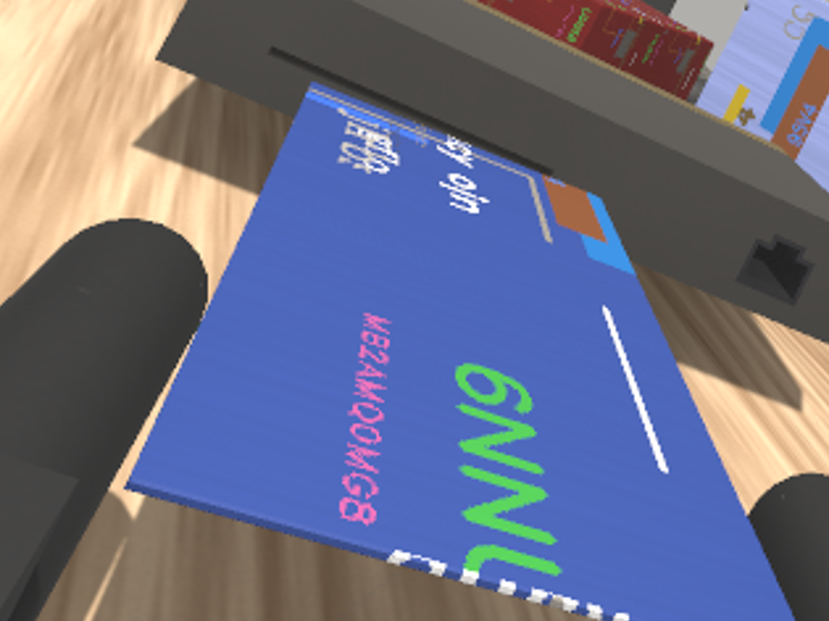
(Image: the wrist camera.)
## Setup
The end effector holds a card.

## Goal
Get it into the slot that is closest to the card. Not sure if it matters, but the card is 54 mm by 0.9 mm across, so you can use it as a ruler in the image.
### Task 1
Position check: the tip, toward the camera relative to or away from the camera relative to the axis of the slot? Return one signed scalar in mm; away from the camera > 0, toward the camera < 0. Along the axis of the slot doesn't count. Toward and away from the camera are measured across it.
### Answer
3.6

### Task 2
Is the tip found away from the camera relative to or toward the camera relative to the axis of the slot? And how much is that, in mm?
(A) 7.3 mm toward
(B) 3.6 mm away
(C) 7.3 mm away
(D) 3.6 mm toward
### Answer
B

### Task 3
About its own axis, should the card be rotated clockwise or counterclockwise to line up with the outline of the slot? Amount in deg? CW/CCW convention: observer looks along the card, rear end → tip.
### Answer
1° clockwise
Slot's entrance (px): [416, 114]
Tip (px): [461, 143]
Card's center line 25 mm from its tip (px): [467, 208]
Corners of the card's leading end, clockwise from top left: [320, 84], [593, 194], [591, 199], [317, 89]
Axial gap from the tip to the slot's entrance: 6.2 mm
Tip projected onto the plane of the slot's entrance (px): [459, 131]
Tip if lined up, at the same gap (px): [415, 127]
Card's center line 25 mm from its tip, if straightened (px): [466, 208]
